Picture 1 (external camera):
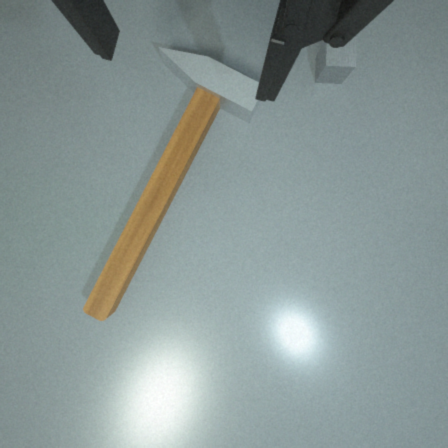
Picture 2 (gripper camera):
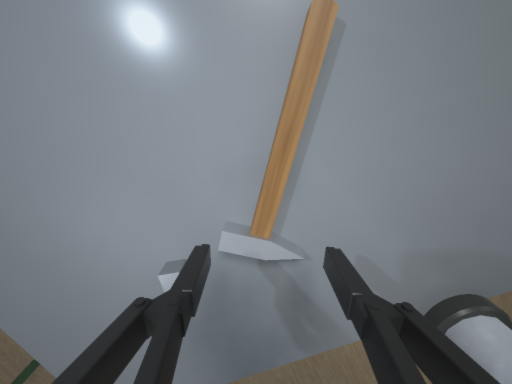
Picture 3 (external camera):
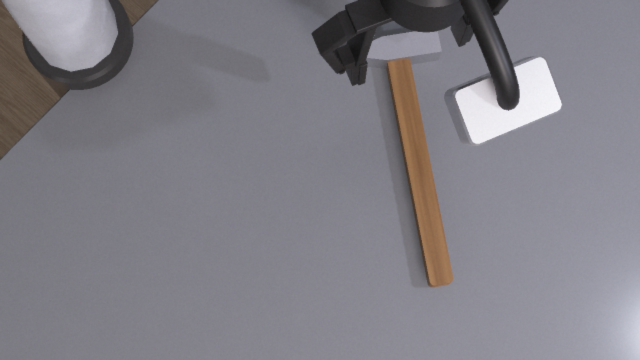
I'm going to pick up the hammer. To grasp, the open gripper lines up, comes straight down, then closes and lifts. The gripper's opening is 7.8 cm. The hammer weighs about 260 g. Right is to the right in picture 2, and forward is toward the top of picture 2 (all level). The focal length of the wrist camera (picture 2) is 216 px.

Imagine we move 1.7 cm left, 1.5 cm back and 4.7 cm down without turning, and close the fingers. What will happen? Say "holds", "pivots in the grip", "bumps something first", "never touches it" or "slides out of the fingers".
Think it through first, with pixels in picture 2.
Open fingertips: (202, 238) and (288, 240)
Their height above the table: 2.3 cm
Way in: clear.
Between the pads: nothing. They close 0.2 cm short of it.
Answer: never touches it

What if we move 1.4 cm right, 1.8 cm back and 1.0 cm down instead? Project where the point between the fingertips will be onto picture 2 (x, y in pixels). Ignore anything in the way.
(284, 269)

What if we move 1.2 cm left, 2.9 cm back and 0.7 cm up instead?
(249, 296)

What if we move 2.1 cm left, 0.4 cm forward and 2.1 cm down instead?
(239, 235)

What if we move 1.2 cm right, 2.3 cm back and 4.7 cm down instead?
(277, 247)

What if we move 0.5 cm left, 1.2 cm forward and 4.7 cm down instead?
(259, 212)

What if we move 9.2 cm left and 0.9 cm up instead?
(126, 263)

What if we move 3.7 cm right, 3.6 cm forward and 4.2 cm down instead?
(311, 187)

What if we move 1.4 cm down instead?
(266, 245)
